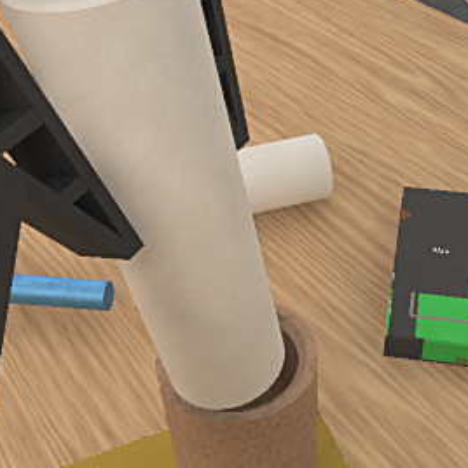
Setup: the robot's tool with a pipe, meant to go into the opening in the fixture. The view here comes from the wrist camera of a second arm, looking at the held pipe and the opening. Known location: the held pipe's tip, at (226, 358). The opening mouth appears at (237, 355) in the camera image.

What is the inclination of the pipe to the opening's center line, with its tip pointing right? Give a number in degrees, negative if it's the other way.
+7
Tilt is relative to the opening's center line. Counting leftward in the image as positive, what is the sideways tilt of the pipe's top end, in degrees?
7°
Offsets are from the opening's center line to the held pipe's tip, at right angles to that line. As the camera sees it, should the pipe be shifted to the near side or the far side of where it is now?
the far side
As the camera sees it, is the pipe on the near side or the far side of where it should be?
the near side
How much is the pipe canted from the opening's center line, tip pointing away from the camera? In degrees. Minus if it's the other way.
+4
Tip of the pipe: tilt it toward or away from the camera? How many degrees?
Toward, 4°
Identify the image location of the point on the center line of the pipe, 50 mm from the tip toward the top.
(154, 149)
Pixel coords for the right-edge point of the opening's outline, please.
(297, 347)
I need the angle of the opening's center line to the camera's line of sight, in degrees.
41°
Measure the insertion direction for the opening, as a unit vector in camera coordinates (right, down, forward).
[0.00, 0.76, 0.65]
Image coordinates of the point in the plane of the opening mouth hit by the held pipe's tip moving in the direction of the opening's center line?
(227, 367)
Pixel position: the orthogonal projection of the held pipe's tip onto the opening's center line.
(236, 345)
